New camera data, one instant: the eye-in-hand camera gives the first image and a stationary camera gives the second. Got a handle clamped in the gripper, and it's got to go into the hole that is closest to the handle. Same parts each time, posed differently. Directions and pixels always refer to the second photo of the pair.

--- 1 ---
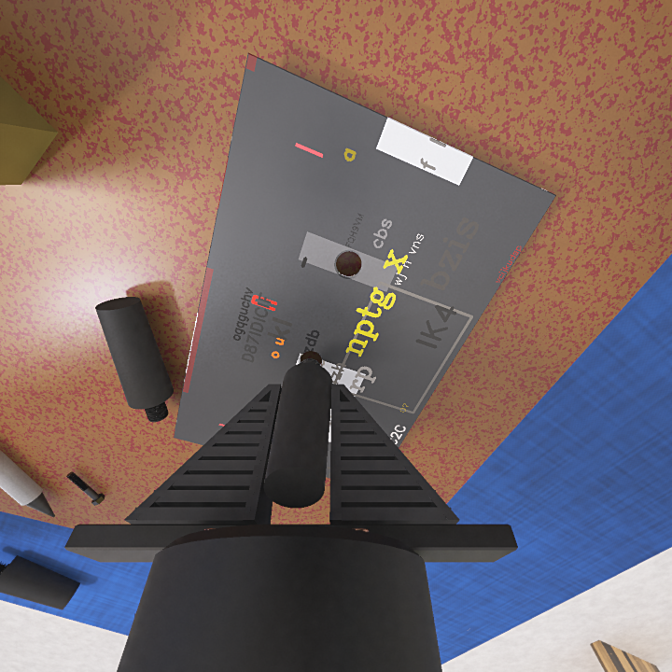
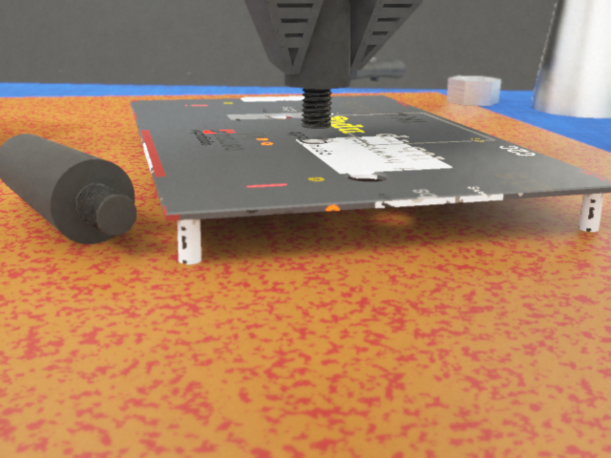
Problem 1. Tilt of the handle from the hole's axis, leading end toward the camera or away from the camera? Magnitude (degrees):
0°

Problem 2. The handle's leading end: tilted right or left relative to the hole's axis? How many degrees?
0°
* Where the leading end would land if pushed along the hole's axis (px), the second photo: x=315, y=140

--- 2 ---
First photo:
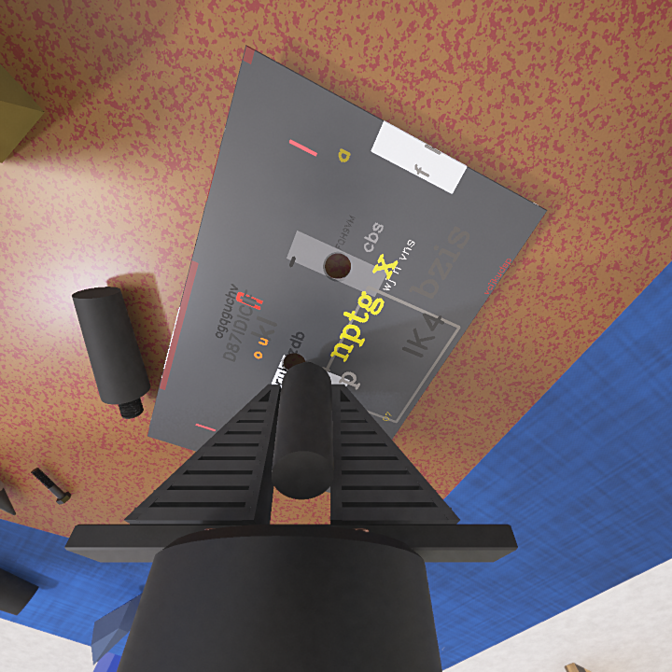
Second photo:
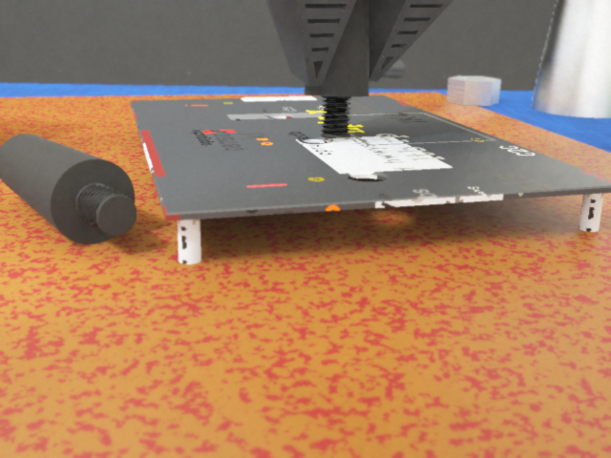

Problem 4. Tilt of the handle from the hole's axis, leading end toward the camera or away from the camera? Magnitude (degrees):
6° toward

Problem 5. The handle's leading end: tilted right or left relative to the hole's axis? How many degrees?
0°
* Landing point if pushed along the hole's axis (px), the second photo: x=335, y=139

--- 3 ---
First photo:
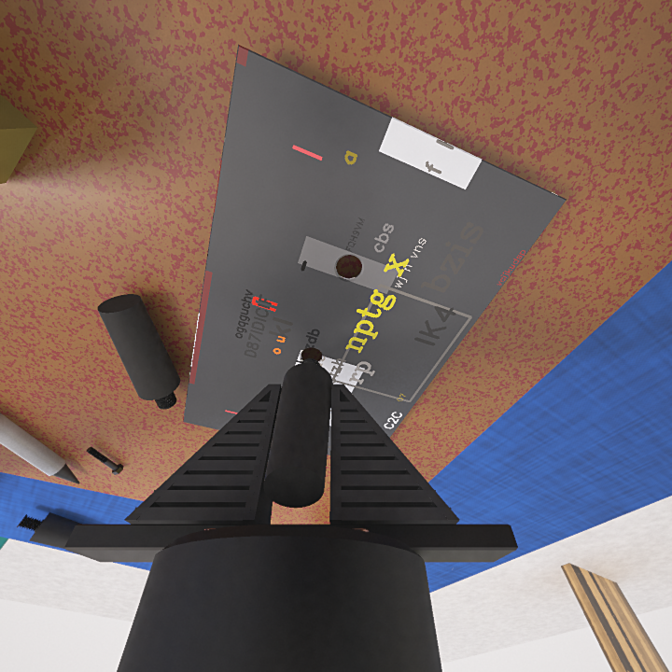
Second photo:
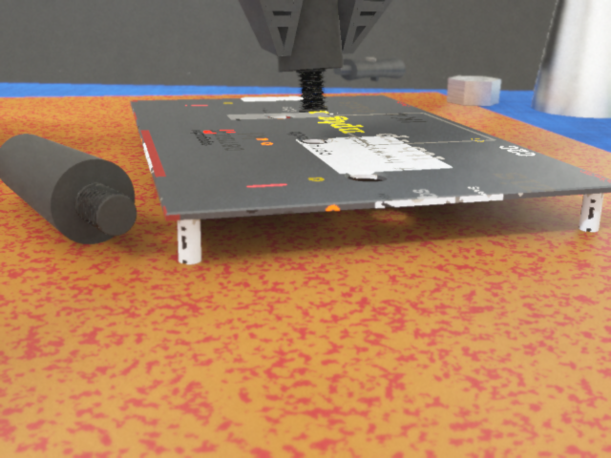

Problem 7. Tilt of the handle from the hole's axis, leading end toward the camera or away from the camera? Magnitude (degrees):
7° toward

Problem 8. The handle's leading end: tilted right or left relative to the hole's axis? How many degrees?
5° right
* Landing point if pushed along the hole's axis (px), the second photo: x=312, y=139

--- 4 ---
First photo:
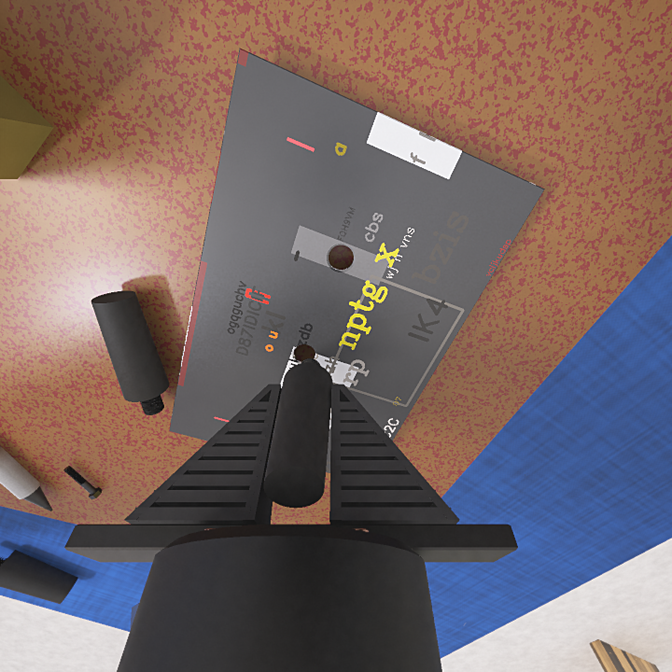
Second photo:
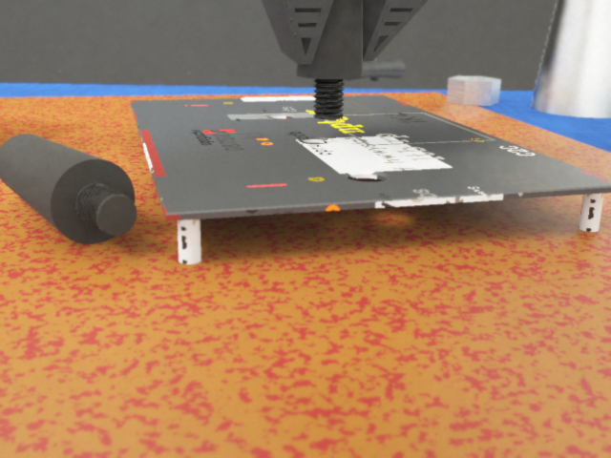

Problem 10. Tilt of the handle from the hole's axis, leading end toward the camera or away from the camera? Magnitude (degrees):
0°

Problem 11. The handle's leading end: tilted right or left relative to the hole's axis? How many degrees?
0°
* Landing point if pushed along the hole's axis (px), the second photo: x=327, y=140
